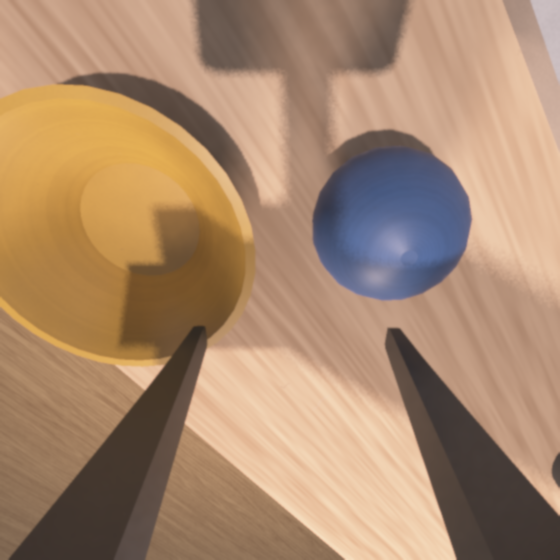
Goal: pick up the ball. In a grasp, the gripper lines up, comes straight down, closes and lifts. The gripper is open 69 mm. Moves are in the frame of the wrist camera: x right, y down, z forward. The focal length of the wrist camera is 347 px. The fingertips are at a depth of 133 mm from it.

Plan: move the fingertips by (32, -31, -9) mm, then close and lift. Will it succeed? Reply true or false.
true
